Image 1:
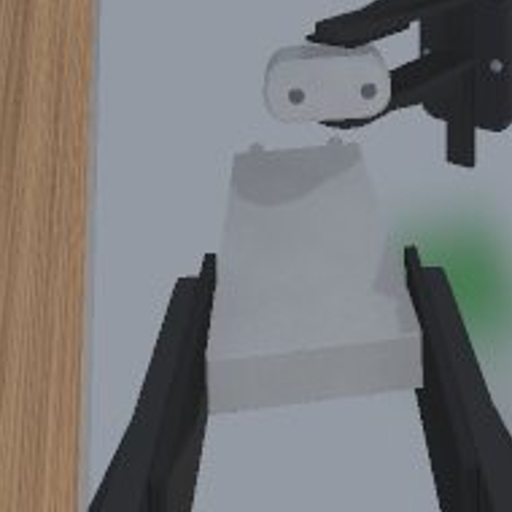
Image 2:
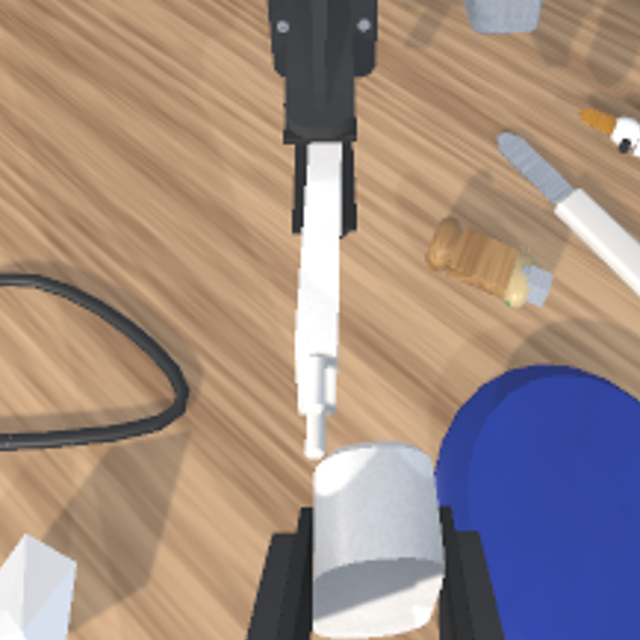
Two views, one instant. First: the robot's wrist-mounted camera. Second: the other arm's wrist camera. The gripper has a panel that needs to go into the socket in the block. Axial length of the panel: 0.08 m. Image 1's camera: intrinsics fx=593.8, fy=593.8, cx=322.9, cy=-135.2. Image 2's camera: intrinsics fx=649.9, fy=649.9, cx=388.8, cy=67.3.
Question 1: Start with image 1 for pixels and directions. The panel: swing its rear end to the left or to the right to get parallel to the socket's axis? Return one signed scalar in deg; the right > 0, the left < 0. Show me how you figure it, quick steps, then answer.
Tip at (295, 146)
50 mm back along its center line: (305, 254)
If it were straight, that would be at (292, 264)
The difference has a component of 13.7 px to the right
At about 4.96 px/mm, that's 13.7 / 4.96 = 2.8 mm
Its rear end leans asin(2.8 / 50) = 3° that way, so its tip points to the left
So: -3
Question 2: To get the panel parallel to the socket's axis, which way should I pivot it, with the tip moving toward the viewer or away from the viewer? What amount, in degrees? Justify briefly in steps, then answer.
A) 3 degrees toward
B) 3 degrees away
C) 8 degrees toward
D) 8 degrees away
If it were straight, the panel would be seen about 26° from end-on
It's seen about 23° from end-on
Its rear end leans 26 - 23 = 3° toward the viewer, so its tip points away from the viewer
So: A
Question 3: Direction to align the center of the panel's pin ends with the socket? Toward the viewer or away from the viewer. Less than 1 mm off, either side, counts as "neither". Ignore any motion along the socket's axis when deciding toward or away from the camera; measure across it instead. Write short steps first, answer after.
Image 1: tip at (295, 146), socket at (332, 93)
Image 2: tip at (314, 435), socket at (364, 486)
Let g be the gap along the axis, d the offset away from image 1's camera, and s the offset to the right in image 1
s ≈ -11.5 mm
In image 1 it looks 12.6 mm out along the axis: 0.37 g + 0.93 d + 0.07 s = 12.6
In image 2 it looks 9.4 mm out along the axis: 0.94 g + 0.02 d + 0.34 s = 9.4
Solving: g = 14.0 mm, d = 8.9 mm
So: toward
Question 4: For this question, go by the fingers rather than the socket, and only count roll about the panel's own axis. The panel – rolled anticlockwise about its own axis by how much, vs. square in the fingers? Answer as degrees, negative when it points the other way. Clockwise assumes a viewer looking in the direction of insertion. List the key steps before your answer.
Across its tip, its midline runs from (249, 150) to (341, 142)
Square in the fingers, that would run from (249, 149) to (342, 143)
So it's rolled about 2° anticlockwise
So: 2
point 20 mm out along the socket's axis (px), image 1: (335, 122)
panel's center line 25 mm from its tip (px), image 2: (319, 318)
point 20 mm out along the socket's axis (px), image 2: (359, 374)
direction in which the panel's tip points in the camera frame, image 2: [0.04, 0.64, -0.76]
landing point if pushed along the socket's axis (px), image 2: (313, 515)
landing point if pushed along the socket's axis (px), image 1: (296, 124)
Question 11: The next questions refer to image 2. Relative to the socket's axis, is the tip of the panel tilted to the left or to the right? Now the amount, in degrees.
2 degrees left
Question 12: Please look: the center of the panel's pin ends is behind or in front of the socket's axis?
behind
